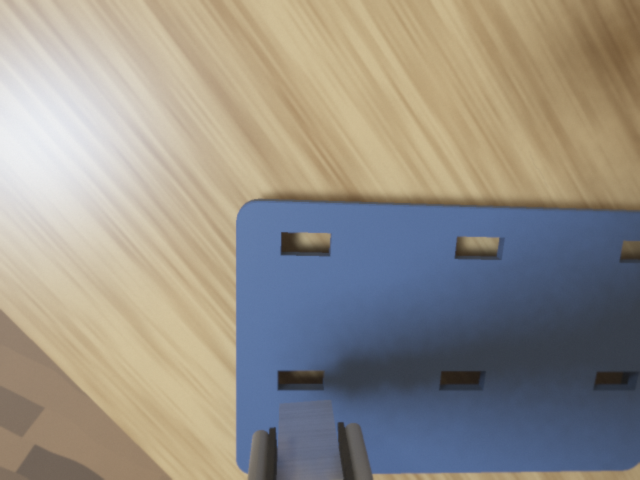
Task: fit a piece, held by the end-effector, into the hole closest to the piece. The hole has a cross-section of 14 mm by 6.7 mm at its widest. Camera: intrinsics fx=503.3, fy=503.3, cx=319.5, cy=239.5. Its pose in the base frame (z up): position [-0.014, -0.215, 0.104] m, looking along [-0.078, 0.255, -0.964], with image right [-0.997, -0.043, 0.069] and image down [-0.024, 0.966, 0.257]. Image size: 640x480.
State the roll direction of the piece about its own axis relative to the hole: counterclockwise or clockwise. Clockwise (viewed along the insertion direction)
Counterclockwise
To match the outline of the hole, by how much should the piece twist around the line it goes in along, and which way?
Clockwise, 5°.
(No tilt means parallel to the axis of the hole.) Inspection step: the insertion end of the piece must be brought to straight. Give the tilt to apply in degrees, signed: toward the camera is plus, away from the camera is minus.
3°
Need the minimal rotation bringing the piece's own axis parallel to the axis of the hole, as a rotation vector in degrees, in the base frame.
[-3, -1, 0]
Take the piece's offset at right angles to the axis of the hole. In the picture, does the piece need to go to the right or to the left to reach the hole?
It needs to go to the left.
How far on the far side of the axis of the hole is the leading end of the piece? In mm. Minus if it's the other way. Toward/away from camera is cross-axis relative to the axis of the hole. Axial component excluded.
0
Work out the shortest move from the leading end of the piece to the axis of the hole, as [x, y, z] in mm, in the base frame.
[0.8, 0.0, 0.0]
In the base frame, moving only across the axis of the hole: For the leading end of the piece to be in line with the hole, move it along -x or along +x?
+x
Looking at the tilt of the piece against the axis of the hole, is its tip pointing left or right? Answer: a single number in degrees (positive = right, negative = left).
0
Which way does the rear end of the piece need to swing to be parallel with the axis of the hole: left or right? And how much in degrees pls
0°
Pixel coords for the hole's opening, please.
(300, 380)
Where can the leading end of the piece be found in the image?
(305, 411)
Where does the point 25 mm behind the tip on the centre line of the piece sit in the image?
(309, 472)
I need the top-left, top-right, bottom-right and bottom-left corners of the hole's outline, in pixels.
(277, 370), (324, 370), (323, 390), (277, 390)
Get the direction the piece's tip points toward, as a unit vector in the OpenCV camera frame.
[-0.06, -0.21, 0.98]
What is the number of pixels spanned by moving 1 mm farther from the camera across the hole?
3.0
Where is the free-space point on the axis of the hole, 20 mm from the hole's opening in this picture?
(303, 420)
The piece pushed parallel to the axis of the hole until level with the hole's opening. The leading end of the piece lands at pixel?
(303, 380)
